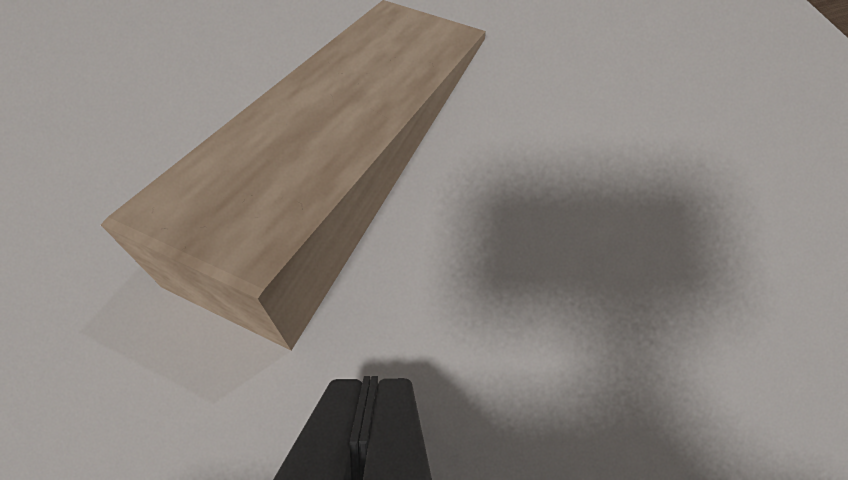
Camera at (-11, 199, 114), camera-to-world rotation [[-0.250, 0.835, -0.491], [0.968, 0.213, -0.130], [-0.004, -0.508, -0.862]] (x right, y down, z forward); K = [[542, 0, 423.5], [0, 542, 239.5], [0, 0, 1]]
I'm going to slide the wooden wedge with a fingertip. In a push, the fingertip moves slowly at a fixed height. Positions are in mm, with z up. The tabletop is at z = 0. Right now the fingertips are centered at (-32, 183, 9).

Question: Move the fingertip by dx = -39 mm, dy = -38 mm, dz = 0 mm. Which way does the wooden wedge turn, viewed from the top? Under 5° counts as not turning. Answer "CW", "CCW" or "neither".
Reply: CW

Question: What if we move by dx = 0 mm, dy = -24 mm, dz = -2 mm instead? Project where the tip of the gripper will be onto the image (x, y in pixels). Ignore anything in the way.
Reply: (257, 382)

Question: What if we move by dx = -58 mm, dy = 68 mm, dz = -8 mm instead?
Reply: (718, 248)

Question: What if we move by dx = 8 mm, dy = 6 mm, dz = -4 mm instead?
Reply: (393, 464)
